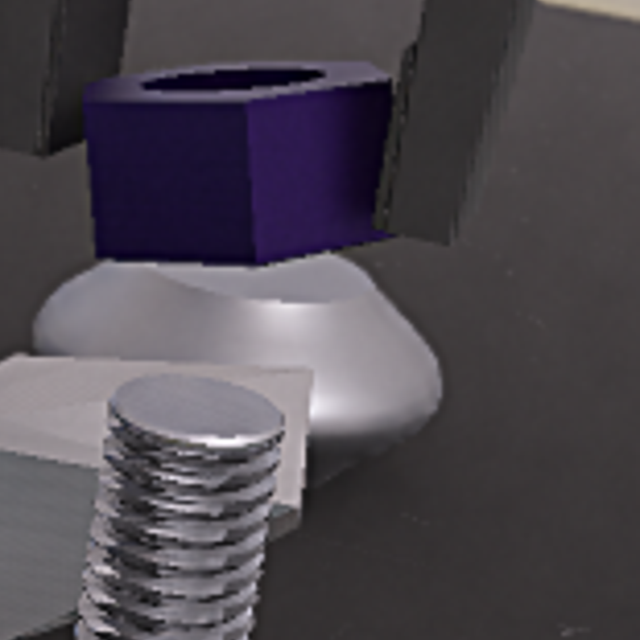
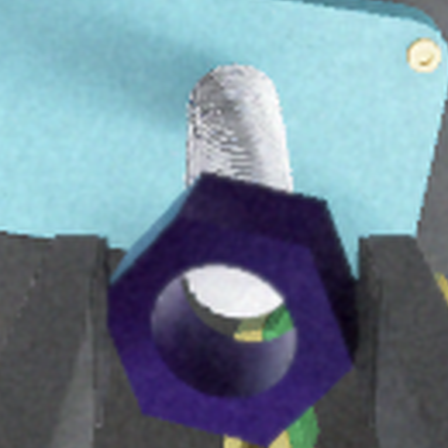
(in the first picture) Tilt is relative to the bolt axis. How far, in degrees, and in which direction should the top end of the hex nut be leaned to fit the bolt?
12.4° to the right
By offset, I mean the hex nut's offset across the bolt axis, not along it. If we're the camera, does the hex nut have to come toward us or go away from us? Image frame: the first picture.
toward us
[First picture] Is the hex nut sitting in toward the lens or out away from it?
out
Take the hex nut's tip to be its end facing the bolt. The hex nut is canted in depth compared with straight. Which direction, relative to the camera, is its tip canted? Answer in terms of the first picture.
Toward the camera
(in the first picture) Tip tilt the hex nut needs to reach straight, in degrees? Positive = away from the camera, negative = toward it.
+2.7°
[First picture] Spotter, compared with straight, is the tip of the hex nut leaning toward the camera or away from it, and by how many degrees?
Toward the camera, 2.7°
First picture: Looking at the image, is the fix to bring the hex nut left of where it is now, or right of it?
The fix is to bring it left.
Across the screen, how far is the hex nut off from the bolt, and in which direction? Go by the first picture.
1.4 mm to the right
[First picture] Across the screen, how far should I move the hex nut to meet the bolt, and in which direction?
1.4 mm to the left
